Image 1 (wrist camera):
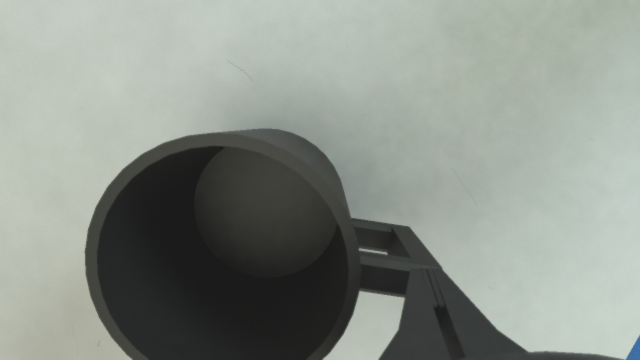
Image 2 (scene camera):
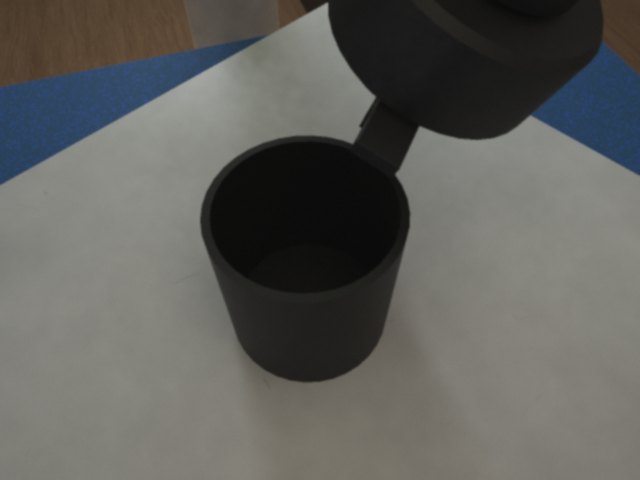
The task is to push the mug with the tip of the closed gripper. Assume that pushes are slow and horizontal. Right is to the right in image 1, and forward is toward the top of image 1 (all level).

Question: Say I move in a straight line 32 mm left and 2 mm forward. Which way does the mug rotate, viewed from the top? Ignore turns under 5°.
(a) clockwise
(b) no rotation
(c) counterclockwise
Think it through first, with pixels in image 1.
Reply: The push goes from (422, 282) to (317, 274).
In image 1, it goes mostly left.
The center of mass is at (268, 228). Projected to the push's height, it's at (248, 265).
The push's line passes through the center of mass.
Pushing left, through the center of mass, slides it with almost no turn.
Answer: b
